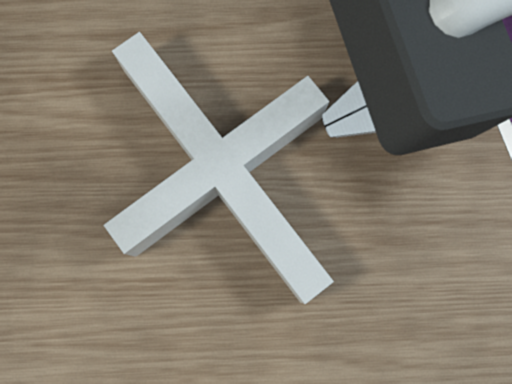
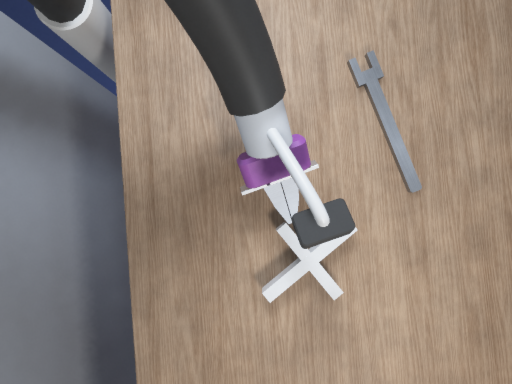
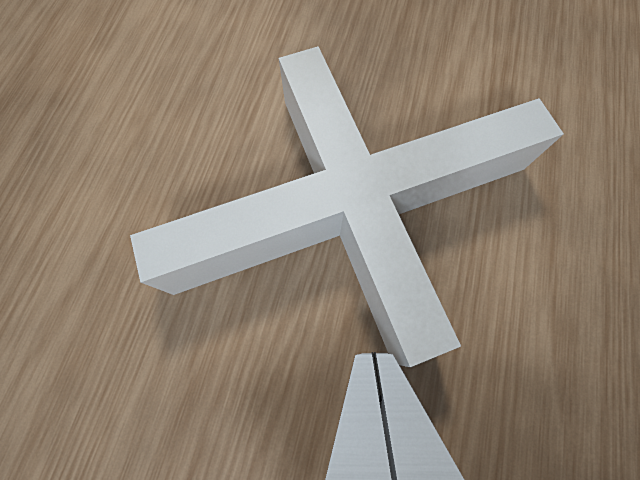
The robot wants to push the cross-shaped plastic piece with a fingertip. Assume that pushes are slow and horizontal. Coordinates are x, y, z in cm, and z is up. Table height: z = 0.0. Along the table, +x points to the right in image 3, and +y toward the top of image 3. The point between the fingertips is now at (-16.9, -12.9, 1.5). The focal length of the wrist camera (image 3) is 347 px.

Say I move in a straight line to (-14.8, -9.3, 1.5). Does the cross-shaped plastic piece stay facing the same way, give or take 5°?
No

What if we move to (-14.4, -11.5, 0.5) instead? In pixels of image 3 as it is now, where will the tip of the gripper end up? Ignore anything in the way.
(431, 321)
